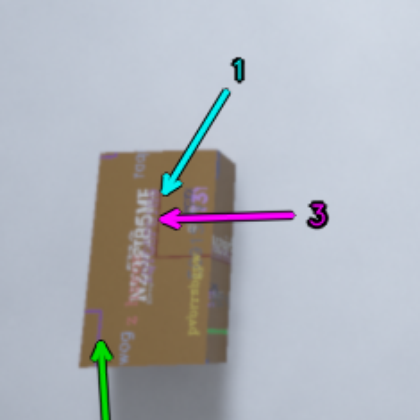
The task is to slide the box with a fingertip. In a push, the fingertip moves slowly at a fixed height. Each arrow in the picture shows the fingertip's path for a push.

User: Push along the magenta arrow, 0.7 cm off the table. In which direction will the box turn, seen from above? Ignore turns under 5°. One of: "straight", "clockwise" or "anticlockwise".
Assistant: anticlockwise
